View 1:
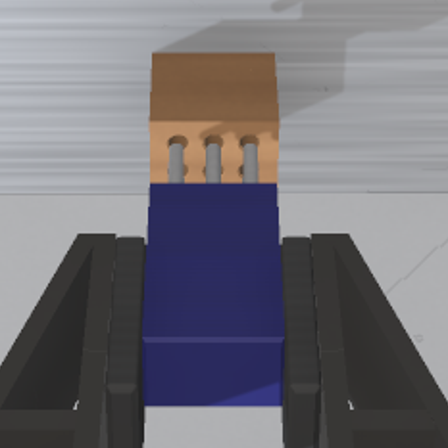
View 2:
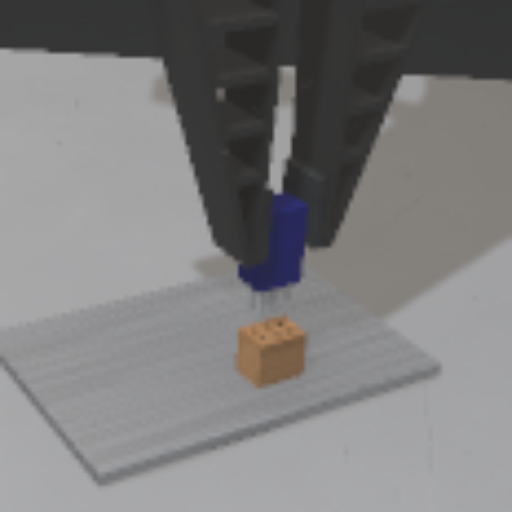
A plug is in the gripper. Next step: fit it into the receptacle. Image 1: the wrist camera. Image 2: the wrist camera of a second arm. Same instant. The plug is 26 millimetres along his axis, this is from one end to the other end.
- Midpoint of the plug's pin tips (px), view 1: [213, 163]
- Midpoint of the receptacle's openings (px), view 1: [214, 157]
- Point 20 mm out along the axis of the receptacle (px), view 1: [216, 305]
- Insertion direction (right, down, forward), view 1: [-0.01, -0.50, 0.87]
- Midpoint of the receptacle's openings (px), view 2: [273, 330]
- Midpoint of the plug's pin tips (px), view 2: [267, 308]
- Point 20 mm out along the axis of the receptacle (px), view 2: [281, 252]
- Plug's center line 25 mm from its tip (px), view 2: [275, 209]
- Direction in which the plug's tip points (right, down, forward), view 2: [-0.03, 0.85, 0.53]
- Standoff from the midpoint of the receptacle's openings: 4.4 mm
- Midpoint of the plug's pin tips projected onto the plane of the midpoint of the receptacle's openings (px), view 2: [265, 324]
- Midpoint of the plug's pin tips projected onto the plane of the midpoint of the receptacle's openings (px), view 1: [213, 134]
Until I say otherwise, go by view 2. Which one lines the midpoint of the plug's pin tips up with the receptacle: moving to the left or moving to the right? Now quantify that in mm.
Right, 1.9 mm
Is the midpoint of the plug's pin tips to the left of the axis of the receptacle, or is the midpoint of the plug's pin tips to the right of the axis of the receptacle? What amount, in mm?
Left, 1.9 mm
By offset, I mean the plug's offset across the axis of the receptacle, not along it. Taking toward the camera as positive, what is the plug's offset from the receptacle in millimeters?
-2.3 mm
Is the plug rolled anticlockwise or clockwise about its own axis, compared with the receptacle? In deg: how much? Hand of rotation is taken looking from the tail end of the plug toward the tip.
0 deg
